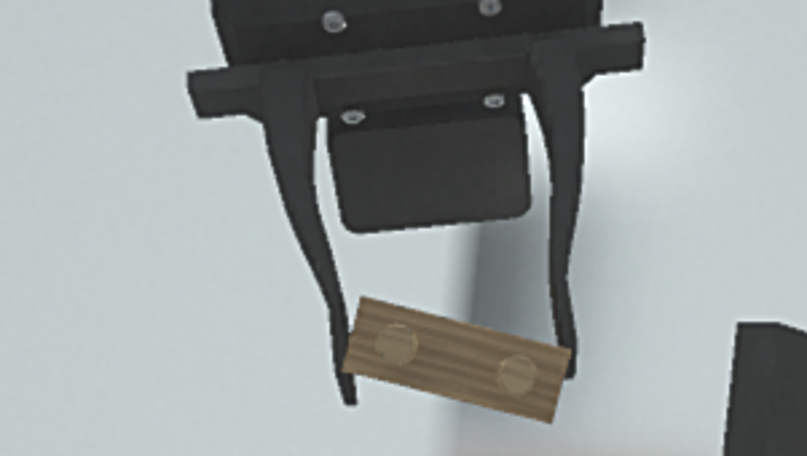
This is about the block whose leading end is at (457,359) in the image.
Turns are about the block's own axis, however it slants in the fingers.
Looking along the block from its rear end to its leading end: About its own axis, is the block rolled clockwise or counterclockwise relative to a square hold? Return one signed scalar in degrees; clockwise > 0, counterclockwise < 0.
-21

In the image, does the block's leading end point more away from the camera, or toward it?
toward

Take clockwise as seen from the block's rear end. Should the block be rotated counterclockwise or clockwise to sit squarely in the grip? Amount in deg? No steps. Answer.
clockwise, 21°

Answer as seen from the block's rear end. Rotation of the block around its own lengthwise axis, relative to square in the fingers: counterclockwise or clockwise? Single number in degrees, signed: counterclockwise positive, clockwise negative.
+21
